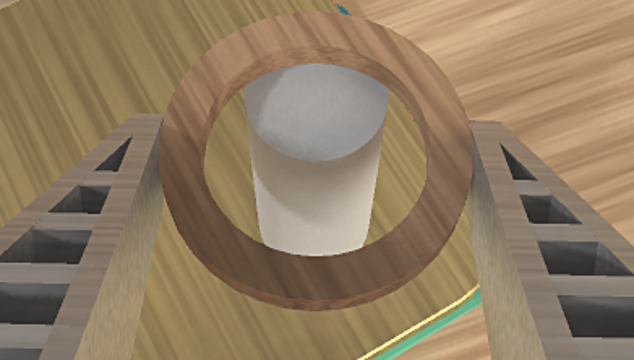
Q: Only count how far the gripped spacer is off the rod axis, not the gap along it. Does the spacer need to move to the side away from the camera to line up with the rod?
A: Yes
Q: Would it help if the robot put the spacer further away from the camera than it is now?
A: Yes
